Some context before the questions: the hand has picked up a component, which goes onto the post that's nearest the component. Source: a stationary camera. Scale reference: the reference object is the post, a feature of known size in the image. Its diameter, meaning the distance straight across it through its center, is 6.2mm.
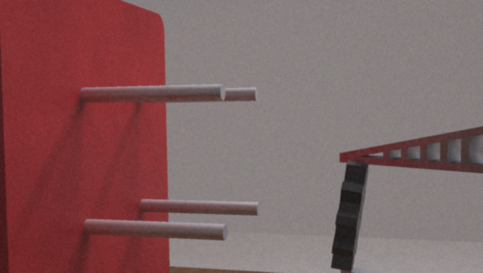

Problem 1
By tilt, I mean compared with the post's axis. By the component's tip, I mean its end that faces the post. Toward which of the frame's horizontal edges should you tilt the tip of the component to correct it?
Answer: Toward the bottom edge

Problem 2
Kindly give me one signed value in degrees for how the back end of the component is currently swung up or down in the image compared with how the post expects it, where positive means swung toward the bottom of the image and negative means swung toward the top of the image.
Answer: +8°

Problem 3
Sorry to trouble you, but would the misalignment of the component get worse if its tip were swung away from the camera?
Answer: No

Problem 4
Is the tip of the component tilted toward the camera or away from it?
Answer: toward
